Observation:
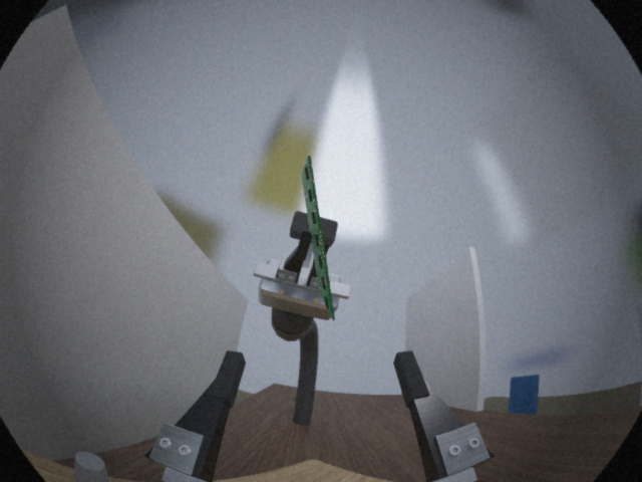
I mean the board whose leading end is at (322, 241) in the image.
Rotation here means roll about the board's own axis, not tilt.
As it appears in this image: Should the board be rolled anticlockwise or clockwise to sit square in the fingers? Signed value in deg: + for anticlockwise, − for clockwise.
-24

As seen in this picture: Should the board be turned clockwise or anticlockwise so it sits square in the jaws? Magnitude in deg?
24° clockwise
